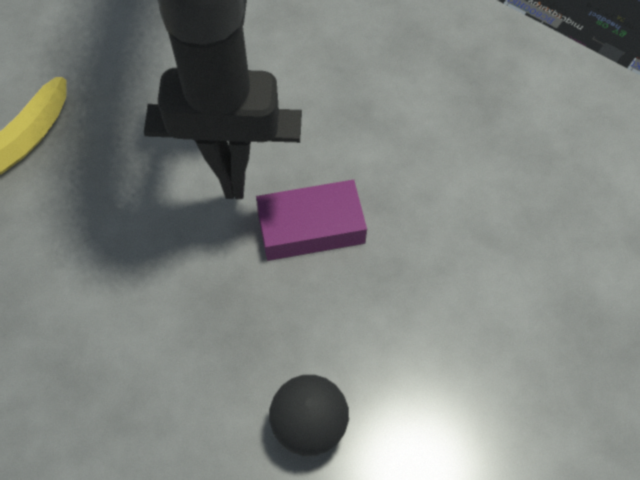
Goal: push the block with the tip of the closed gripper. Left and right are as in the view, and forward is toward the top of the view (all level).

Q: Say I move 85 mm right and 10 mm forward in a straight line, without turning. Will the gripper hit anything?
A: No
